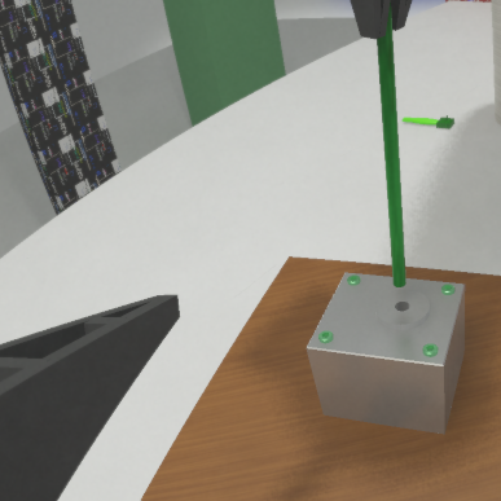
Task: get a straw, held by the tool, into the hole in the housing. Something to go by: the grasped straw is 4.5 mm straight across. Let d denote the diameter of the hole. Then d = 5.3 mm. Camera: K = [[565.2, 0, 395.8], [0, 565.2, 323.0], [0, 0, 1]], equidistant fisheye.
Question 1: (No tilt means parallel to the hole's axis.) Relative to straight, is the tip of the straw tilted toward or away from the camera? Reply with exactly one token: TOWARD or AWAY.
TOWARD
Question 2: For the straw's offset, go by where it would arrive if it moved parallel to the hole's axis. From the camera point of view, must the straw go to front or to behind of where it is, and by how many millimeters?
To front, 1.7 mm
